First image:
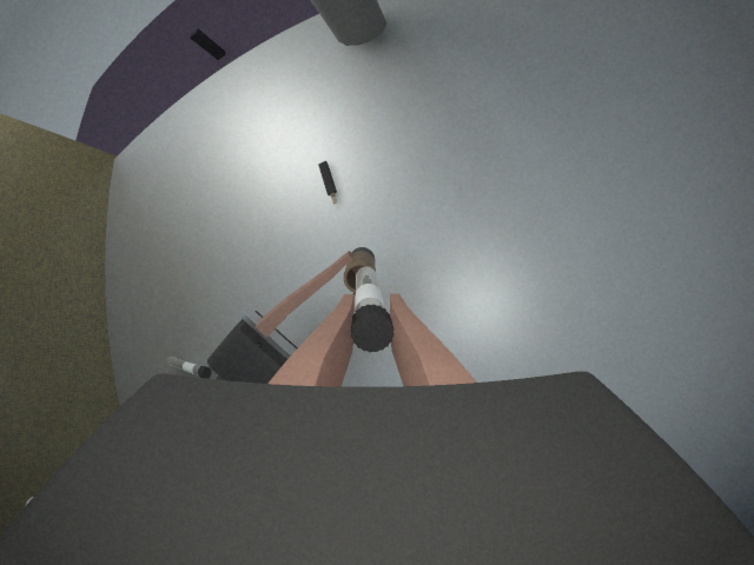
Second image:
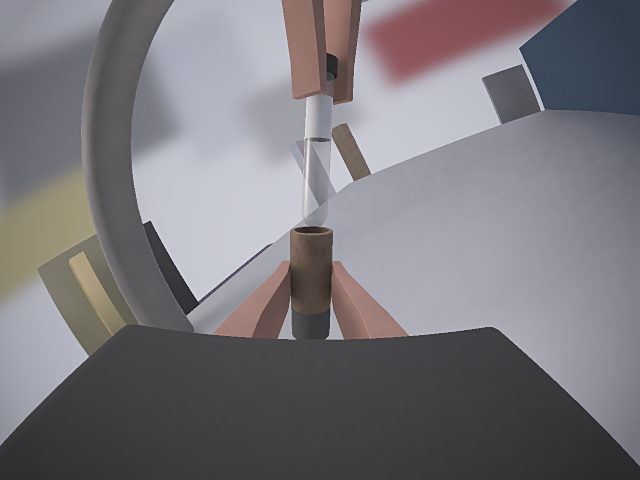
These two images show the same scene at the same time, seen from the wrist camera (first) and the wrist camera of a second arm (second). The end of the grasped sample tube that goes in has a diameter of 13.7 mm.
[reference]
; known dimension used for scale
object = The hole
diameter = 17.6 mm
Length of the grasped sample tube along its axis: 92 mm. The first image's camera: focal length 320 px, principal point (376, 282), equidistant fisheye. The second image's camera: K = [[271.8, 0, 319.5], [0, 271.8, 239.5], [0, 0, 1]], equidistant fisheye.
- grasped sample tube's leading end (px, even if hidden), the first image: (366, 274)
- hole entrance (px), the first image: (359, 278)
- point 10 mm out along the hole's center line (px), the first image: (359, 282)
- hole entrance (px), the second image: (311, 230)
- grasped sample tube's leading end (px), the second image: (313, 226)
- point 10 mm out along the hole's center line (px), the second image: (311, 210)
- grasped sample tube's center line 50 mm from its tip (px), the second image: (318, 131)
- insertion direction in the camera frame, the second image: [-0.02, 0.97, 0.24]
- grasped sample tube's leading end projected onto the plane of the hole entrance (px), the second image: (313, 228)
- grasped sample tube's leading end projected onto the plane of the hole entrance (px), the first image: (366, 274)
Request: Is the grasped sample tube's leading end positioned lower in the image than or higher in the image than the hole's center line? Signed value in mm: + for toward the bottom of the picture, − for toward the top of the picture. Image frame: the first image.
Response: -2.6
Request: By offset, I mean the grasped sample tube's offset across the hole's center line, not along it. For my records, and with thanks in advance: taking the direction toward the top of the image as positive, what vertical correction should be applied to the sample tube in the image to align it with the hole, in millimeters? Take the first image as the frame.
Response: -2.6 mm
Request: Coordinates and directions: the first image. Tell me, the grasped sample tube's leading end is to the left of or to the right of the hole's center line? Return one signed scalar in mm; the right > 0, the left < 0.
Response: 4.4
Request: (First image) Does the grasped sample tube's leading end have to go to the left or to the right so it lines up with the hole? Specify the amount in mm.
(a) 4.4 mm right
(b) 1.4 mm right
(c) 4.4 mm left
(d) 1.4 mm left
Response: c
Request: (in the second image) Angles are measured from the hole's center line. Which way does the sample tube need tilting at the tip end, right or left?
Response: Right
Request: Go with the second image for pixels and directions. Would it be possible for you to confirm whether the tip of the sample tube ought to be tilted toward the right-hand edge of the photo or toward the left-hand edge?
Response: It ought to be tilted toward the right-hand edge.
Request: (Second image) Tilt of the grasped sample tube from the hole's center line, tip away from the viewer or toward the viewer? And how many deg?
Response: toward, 2°
